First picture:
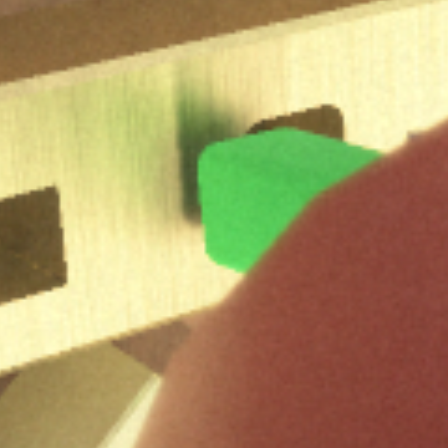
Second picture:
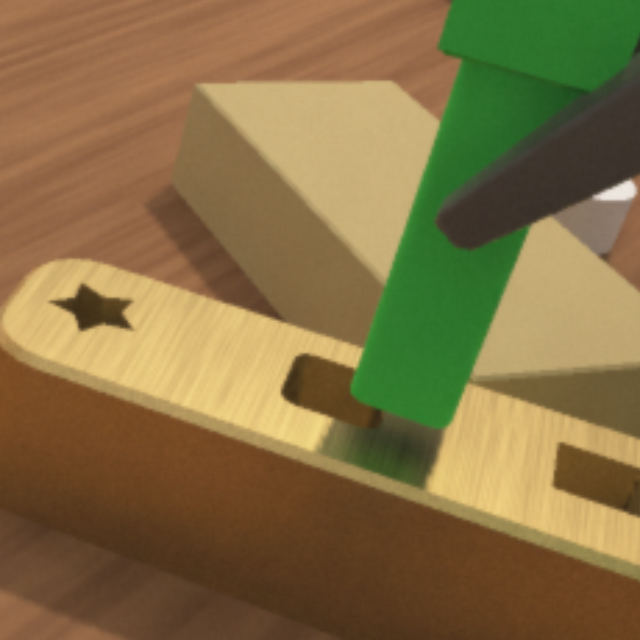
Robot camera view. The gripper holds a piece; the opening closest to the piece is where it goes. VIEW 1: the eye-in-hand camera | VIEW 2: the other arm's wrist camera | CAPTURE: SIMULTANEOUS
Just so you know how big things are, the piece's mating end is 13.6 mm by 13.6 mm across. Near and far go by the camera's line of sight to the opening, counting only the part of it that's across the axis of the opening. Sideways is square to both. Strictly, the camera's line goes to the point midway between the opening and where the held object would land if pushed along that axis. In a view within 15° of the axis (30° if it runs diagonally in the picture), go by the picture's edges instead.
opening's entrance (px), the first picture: [296, 171]
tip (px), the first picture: [254, 196]
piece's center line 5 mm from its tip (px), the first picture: [280, 204]
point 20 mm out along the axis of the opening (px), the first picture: [404, 217]
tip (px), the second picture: [407, 385]
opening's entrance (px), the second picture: [336, 390]
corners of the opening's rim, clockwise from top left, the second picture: [298, 349], [394, 381], [378, 433], [276, 399]
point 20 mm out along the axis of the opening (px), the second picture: [378, 267]
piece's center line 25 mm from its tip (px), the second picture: [463, 233]
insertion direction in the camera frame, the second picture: [-0.13, 0.82, 0.56]
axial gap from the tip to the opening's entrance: 4.4 mm
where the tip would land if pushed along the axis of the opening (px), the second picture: [397, 411]
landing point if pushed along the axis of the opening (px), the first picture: [232, 186]
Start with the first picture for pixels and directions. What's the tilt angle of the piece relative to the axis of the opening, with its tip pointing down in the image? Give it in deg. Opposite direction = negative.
4
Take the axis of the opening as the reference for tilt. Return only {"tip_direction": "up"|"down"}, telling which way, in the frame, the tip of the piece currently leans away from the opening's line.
{"tip_direction": "down"}
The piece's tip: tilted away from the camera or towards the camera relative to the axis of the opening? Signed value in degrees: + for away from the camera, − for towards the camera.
3
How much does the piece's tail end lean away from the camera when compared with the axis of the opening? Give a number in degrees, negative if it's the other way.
-3
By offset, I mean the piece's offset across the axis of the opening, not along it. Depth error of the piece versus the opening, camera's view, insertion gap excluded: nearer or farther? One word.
nearer
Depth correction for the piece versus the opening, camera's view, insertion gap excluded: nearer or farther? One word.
farther
